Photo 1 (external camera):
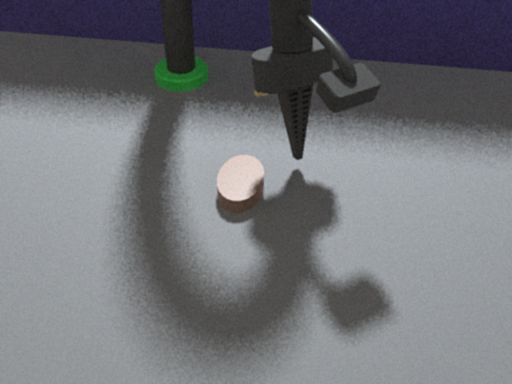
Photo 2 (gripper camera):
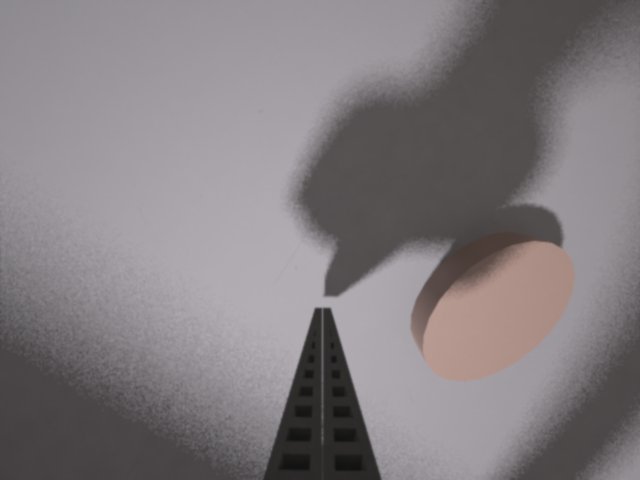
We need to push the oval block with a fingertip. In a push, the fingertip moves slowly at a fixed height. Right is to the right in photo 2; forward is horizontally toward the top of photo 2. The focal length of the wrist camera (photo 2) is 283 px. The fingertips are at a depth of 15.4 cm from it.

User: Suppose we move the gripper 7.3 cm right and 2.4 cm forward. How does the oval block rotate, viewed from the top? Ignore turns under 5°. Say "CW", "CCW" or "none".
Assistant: CW

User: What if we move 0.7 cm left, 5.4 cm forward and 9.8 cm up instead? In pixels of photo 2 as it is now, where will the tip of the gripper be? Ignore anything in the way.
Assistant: [282, 314]

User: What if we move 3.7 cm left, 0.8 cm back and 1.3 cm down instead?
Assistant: [260, 316]

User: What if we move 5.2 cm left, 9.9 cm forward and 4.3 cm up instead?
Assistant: [159, 97]
